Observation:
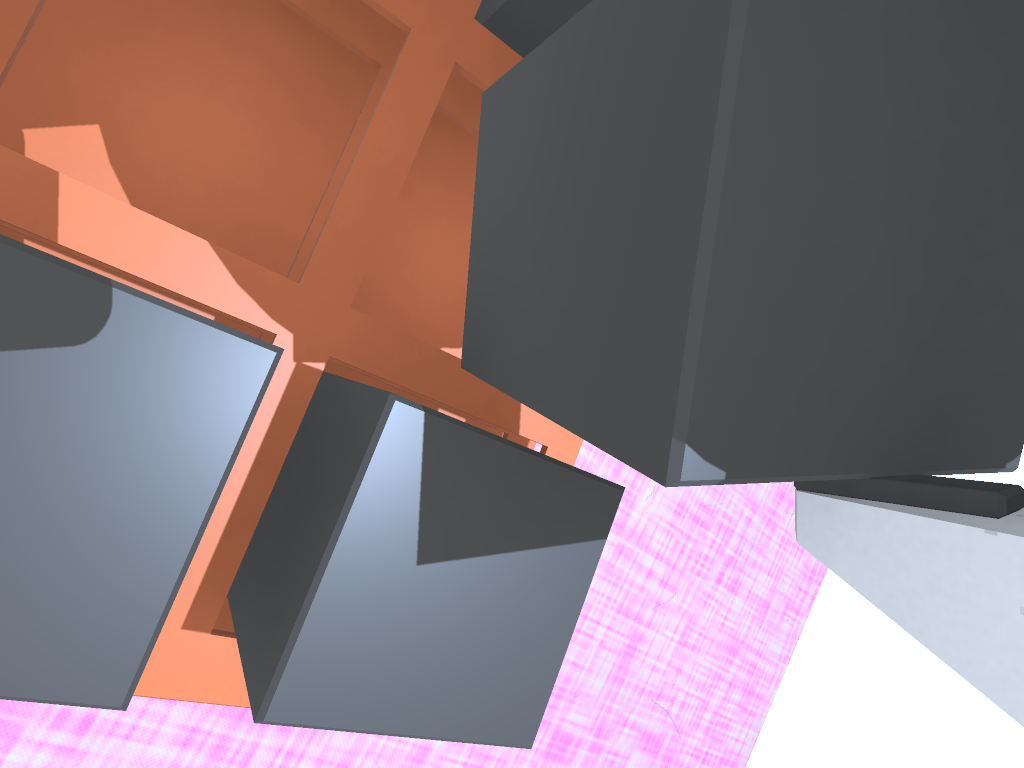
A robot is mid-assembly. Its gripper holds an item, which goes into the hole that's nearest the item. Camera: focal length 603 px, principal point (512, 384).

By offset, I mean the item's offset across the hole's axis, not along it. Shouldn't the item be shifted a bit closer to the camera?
Yes
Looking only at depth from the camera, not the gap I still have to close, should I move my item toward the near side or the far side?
Toward the near side.
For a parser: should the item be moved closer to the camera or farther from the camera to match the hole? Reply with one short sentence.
It should be moved closer to the camera.
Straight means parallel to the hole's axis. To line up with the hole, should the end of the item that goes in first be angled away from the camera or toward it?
toward
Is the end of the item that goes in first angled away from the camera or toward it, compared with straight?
away
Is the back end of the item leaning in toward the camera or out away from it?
toward
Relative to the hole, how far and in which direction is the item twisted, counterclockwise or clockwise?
It's twisted 21° counterclockwise.
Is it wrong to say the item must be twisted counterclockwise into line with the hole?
Yes
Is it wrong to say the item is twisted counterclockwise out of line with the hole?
No
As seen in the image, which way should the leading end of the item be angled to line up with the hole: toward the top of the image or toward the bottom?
bottom
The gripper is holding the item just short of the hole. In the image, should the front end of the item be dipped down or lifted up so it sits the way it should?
down
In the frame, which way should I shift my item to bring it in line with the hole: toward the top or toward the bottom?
top
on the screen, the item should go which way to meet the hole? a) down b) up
b
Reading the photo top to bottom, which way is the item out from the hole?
Toward the bottom
